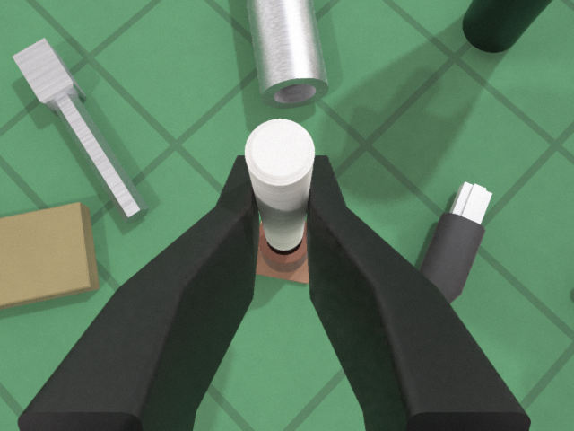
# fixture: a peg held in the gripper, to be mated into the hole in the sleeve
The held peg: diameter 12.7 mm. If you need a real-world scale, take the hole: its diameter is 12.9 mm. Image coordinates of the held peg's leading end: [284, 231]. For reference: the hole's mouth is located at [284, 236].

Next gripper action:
It's lined up and straight, so guide it straight in.
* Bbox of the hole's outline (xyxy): [265, 218, 302, 255]
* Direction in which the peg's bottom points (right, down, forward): [0.00, 0.22, 0.98]
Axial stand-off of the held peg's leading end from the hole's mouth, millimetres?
Unclear from nearly end-on: probably 0 to 15 mm. A look from the side would help.
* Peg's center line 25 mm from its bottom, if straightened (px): [283, 216]
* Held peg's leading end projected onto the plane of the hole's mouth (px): [284, 237]
